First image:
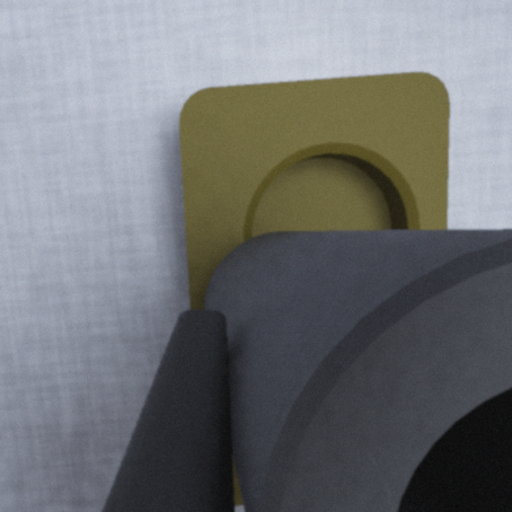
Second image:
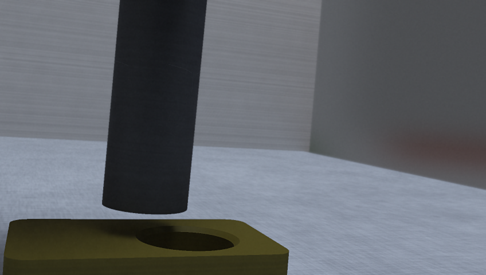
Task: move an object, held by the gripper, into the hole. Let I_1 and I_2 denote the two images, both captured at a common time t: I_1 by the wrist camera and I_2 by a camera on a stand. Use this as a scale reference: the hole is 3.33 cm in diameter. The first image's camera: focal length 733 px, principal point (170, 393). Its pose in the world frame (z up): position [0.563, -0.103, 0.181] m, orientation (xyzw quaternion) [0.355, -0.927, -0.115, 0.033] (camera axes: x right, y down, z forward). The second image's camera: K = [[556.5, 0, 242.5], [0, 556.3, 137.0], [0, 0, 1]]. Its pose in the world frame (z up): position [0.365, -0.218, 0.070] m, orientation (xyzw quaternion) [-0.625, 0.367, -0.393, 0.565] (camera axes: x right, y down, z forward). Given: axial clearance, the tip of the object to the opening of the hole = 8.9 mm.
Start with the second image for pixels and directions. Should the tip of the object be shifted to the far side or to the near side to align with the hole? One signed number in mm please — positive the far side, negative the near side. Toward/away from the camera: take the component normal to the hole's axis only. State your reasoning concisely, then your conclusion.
Leading end at (145, 205), hole at (188, 237)
Gap along the axis ≈ 8.9 mm
Pushed straight in, it lands at (143, 229)
Its miss has a component of 5.5 px to the far side
Scale that way ≈ 0.64 px/mm
Offset = 5.5 / 0.64 = 8.6 mm
So: -8.6
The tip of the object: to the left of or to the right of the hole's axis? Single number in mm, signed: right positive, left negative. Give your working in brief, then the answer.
Leading end at (145, 205), hole at (188, 237)
Gap along the axis ≈ 8.9 mm
Pushed straight in, it lands at (143, 229)
Its miss has a component of 45.2 px left
Scale that way ≈ 2.77 px/mm
Offset = 45.2 / 2.77 = 16.3 mm
So: -16.3
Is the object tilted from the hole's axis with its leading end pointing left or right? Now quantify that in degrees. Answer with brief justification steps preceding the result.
Leading end at (145, 205)
50 mm back along its center line: (157, 70)
If it were straight, that would be at (154, 70)
The difference has a component of 3.1 px right
At about 2.77 px/mm, that's 3.1 / 2.77 = 1.1 mm
Its tail end leans asin(1.1 / 50) = 1° that way, so its leading end points left
So: left, 1 degree
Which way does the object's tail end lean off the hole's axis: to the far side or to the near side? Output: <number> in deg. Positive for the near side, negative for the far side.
0
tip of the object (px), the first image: (280, 309)
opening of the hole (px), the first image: (331, 234)
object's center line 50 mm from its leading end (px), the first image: (325, 346)
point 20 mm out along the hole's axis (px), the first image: (351, 237)
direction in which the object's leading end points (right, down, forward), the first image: [0.02, -0.22, 0.98]
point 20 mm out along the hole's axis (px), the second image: (192, 182)
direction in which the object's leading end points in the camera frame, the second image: [-0.10, 0.99, 0.05]
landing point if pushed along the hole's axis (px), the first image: (275, 303)
